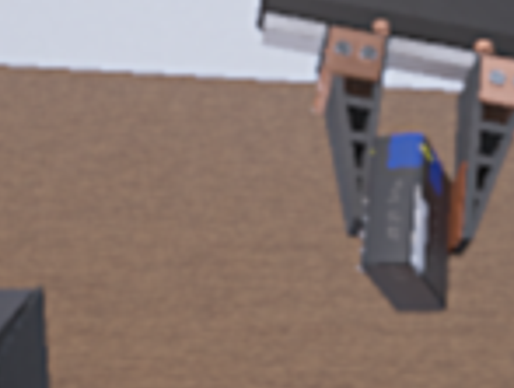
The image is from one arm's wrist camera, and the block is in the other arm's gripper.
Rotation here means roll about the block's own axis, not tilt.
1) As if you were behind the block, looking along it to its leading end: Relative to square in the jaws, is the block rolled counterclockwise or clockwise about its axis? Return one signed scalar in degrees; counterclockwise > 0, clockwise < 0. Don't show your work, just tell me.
-30
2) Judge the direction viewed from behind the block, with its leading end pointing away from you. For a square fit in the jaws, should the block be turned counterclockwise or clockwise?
counterclockwise
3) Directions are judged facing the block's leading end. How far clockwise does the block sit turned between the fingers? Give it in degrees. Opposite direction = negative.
-30
